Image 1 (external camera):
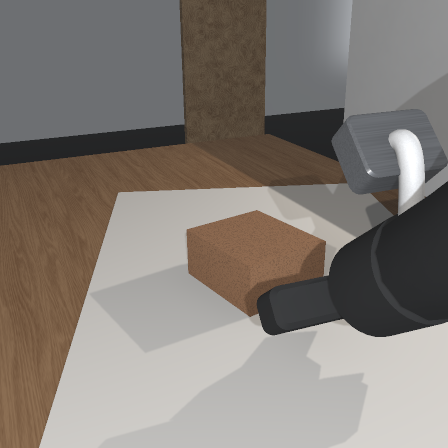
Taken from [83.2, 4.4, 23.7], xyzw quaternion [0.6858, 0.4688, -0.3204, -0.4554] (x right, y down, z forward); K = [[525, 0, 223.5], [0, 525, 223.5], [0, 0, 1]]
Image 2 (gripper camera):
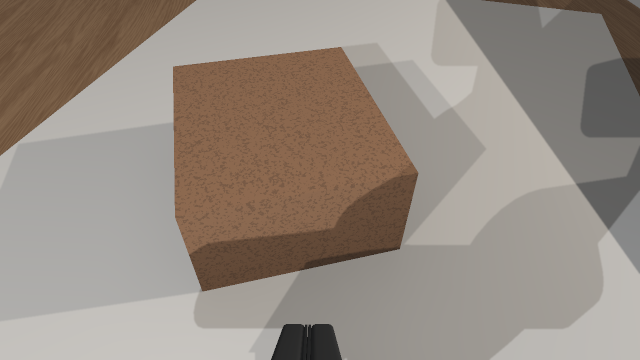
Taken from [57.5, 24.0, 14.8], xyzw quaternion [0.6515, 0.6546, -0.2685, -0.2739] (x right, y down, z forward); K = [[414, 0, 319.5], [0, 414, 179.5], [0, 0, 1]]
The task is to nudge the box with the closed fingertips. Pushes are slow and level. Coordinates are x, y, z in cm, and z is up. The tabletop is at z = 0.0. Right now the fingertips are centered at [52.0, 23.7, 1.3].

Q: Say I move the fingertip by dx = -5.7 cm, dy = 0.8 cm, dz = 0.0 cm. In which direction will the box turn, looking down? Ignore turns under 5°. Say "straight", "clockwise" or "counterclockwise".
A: counterclockwise

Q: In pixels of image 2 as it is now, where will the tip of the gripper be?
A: [328, 219]

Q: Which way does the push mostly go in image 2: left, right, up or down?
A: up

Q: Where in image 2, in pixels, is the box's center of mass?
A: [280, 153]

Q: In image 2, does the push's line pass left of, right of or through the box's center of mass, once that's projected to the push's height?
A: Right of it

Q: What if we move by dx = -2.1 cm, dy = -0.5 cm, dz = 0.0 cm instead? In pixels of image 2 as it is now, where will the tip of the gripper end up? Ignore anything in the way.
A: [296, 296]

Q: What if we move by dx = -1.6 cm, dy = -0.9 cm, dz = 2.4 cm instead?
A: [278, 271]
